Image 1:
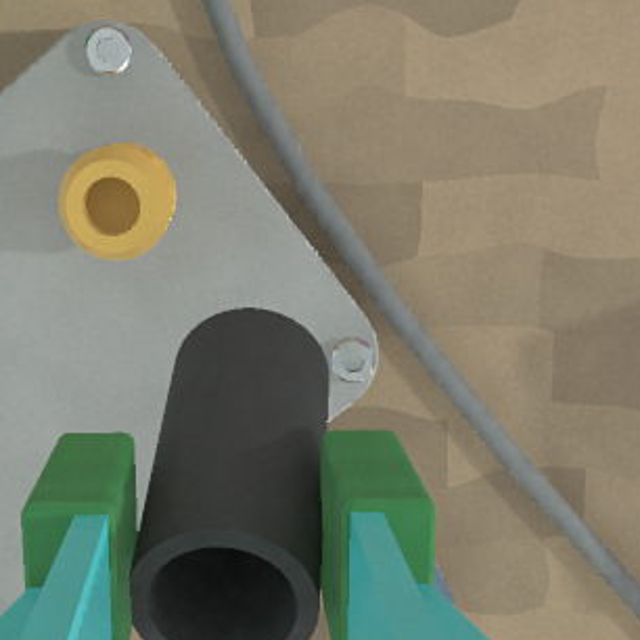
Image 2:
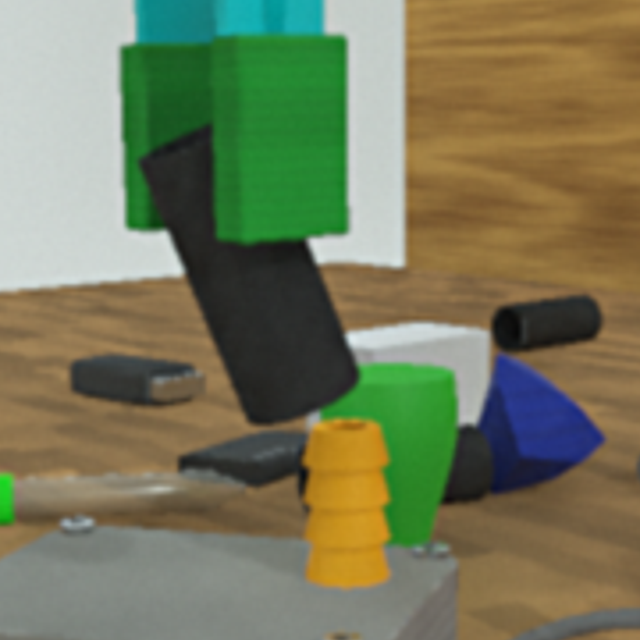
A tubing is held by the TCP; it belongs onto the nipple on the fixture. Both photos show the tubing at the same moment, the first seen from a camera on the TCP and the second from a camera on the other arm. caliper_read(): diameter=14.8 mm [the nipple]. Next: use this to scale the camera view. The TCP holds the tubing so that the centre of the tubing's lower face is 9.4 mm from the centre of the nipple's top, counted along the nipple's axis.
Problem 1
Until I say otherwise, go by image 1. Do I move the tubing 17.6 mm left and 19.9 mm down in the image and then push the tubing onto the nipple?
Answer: Not yet. That move goes the wrong way. Tilt the tubing's tail end 5 degrees right and 21 degrees up in the image, pivoting on its leading end. Move the tubing 17.6 mm left and 19.9 mm up in the image. Then push it straight on.
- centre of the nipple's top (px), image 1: [111, 206]
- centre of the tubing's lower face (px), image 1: [251, 375]
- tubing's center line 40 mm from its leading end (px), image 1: [225, 581]
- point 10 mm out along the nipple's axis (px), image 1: [104, 212]
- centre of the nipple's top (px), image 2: [345, 426]
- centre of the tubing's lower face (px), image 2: [304, 398]
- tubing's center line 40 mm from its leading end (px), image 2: [206, 160]
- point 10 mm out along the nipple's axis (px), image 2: [344, 368]
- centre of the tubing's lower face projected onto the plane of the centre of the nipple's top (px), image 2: [305, 457]
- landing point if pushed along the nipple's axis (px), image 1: [250, 362]
